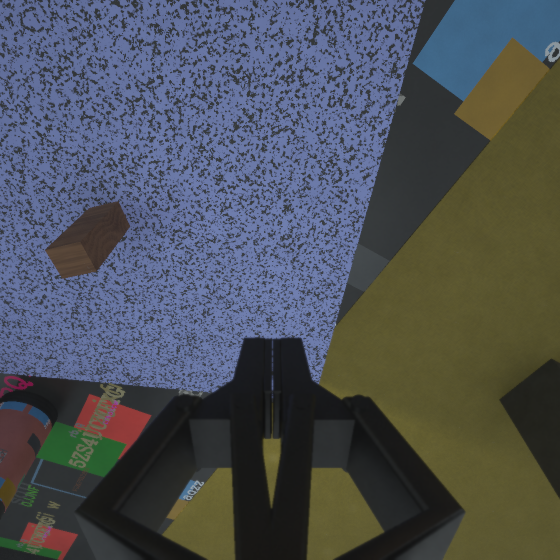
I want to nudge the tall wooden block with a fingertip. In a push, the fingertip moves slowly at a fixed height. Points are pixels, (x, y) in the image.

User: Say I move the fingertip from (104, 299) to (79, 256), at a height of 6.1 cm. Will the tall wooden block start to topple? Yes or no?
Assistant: Yes
